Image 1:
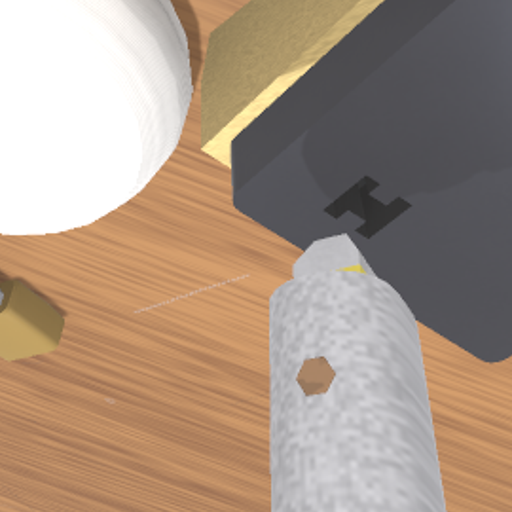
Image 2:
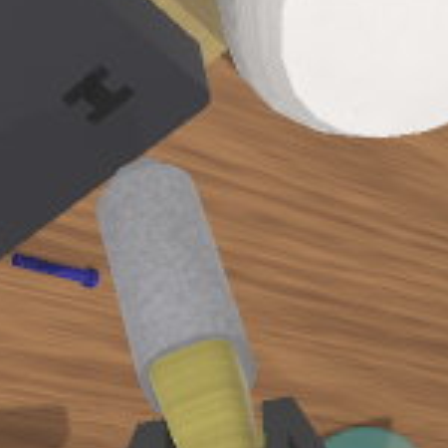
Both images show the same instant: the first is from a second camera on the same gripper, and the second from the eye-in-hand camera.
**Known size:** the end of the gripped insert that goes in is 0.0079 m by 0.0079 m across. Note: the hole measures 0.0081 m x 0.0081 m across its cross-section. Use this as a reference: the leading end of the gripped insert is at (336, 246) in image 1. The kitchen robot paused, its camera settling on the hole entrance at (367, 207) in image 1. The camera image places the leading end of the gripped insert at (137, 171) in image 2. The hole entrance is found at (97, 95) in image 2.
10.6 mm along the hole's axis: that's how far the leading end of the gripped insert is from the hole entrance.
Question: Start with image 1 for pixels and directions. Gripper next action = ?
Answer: Tilt the gripped insert's tail end 5 degrees to the right and 6 degrees nearer to the camera, pivoting on its tip. Turn it 23 degrees anticlockwise, as seen from its tail end. Shift the gripped insert 0.0046 m to the right and 0.0056 m further from the camera. Then push it straight in.
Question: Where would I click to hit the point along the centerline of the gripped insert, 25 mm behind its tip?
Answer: (355, 477)
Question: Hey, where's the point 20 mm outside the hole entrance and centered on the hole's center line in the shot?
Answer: (397, 344)
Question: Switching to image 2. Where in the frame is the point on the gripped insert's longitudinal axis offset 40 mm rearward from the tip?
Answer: (199, 379)
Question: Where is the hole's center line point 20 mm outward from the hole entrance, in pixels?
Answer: (112, 199)
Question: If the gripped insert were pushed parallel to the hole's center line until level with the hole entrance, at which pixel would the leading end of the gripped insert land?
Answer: (129, 119)
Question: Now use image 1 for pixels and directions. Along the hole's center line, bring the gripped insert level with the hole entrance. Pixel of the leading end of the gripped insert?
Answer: (325, 181)
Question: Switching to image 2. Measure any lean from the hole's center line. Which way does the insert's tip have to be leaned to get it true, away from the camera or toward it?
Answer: Toward
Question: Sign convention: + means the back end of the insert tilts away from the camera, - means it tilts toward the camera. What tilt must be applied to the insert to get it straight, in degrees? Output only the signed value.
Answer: +6
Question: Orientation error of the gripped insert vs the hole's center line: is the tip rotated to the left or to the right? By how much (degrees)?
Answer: Left, 5 degrees
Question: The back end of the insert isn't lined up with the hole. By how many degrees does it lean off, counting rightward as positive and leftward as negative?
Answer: +5°
